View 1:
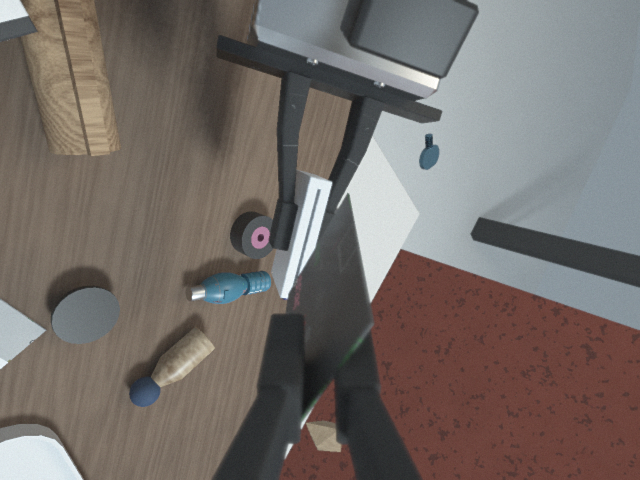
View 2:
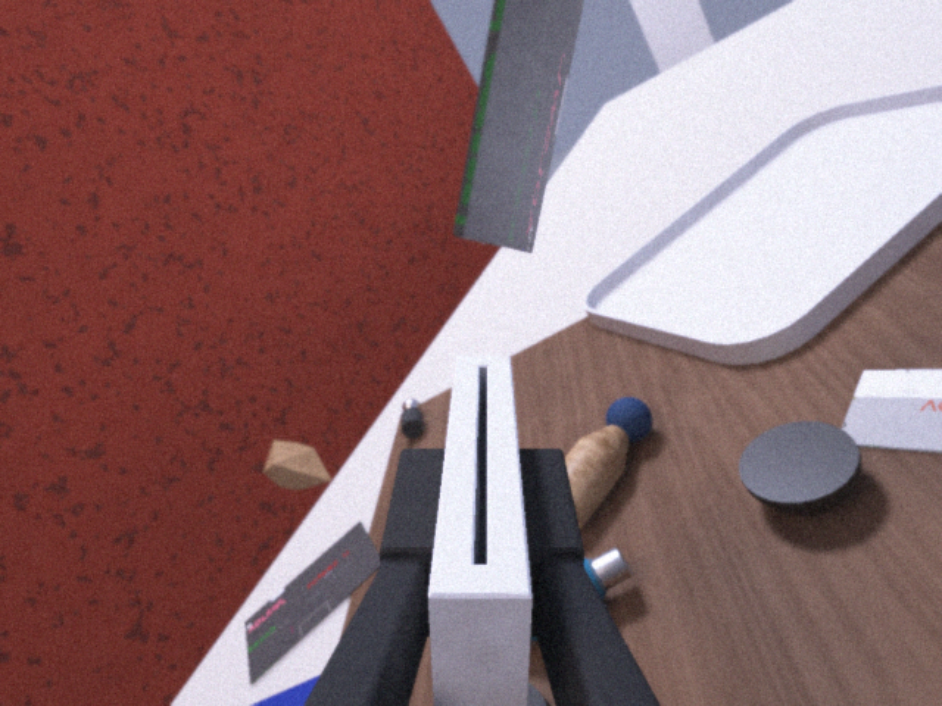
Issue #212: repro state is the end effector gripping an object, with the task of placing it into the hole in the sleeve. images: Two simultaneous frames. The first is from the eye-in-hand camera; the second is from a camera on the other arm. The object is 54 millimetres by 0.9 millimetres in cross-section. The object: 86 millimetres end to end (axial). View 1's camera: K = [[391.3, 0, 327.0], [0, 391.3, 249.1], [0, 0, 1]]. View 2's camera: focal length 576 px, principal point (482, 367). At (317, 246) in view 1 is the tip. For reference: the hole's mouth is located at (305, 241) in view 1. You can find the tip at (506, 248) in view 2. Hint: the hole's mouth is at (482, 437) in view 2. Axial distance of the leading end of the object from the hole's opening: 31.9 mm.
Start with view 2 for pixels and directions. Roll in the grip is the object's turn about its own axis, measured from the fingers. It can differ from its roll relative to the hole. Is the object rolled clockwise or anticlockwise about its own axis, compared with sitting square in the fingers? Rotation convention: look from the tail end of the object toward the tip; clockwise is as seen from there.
Clockwise
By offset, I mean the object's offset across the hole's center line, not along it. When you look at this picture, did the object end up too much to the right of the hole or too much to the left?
right
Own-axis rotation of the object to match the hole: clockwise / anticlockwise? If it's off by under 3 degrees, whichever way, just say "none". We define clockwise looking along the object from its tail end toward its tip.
Anticlockwise
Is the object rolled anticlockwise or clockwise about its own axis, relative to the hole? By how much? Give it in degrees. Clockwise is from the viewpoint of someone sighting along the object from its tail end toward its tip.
Clockwise, 12 degrees
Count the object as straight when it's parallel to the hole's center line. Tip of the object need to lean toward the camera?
No
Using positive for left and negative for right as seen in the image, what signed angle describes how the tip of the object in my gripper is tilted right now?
11°
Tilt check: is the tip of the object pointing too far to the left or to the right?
left
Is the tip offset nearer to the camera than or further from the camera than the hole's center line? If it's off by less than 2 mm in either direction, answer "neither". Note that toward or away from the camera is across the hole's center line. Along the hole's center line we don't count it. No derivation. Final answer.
Nearer
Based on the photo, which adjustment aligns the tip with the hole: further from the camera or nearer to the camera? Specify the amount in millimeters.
Further, 5.7 mm
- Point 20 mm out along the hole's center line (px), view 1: (314, 252)
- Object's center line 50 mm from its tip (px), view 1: (314, 315)
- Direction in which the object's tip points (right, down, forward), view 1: [-0.01, -0.44, 0.90]
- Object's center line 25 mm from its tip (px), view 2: (548, 36)
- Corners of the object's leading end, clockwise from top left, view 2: (456, 237), (466, 239), (531, 253), (526, 252)
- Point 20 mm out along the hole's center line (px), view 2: (482, 319)
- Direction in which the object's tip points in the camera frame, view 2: [-0.19, 0.96, 0.20]
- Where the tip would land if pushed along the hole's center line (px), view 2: (502, 458)
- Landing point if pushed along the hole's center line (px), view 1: (302, 229)
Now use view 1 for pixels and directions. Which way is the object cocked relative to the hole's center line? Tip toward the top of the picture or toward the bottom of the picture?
Up
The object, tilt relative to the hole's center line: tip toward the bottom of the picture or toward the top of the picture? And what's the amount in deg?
Up, 10 degrees
